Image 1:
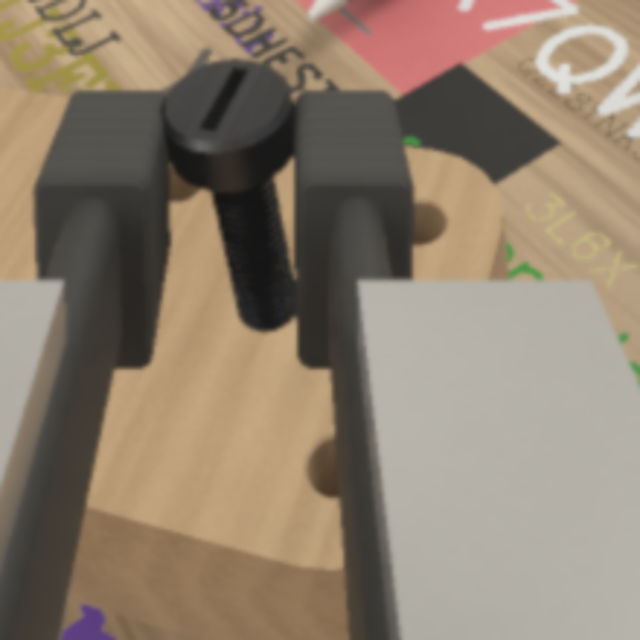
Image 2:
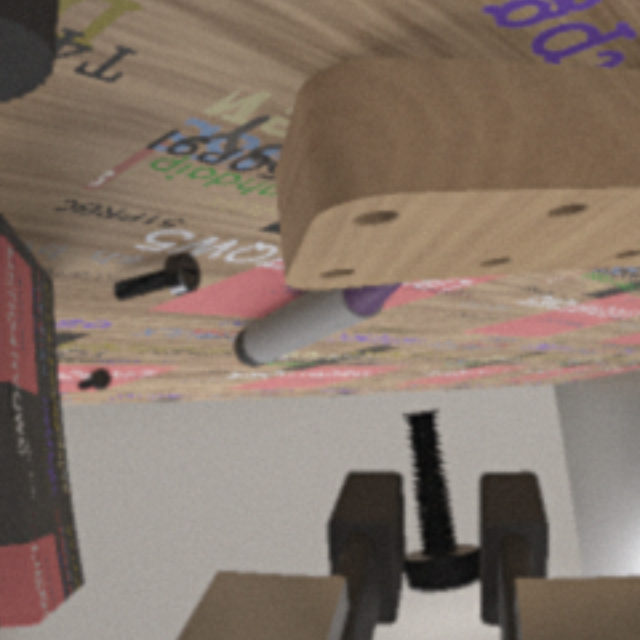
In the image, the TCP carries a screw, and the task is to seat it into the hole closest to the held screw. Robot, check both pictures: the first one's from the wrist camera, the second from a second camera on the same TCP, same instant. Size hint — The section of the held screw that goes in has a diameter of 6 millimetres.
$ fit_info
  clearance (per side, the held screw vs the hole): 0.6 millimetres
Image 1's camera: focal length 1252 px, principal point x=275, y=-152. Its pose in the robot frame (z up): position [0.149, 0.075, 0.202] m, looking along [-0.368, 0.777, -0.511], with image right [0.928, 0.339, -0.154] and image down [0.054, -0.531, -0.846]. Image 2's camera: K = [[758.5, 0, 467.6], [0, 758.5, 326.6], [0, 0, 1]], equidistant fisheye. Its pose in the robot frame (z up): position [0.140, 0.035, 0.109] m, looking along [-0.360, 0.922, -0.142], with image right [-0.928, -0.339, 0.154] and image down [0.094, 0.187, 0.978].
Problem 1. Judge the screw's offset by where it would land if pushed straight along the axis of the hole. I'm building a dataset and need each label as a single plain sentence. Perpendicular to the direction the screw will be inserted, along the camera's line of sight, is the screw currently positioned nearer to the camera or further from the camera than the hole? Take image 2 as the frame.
It is positioned nearer to the camera.
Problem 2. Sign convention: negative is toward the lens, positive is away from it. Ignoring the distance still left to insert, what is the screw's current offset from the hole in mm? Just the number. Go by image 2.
-4.1
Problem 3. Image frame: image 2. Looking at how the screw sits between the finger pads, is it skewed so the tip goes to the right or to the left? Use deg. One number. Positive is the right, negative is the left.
-8
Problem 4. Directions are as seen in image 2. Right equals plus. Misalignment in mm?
2.5 mm
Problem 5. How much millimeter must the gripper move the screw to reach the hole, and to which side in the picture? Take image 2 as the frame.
2.5 mm to the left
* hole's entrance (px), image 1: x=338, y=465
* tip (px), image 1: x=268, y=308
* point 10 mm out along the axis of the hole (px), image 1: x=326, y=409
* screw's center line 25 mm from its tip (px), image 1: x=227, y=111
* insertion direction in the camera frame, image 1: [0.15, 0.85, 0.51]
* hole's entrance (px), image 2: x=376, y=218
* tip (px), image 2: x=420, y=411
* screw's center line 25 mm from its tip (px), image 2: x=443, y=575
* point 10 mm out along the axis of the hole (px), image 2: x=384, y=278
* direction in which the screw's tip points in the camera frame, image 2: [-0.14, -0.98, 0.13]
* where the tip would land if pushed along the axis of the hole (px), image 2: x=391, y=209
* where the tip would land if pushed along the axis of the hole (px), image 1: x=314, y=502
